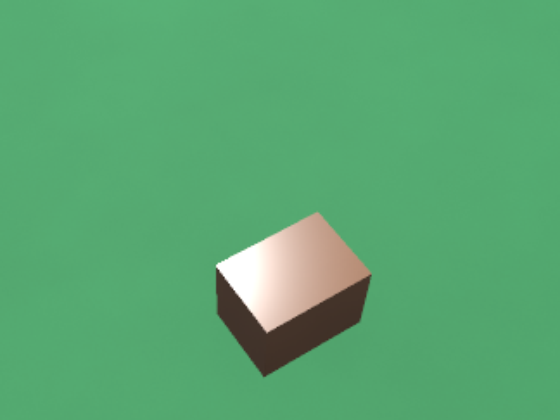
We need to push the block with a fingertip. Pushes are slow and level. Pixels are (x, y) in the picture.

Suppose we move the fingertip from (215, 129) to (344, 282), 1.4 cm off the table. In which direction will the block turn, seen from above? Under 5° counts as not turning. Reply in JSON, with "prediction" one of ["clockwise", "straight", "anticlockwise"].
{"prediction": "clockwise"}
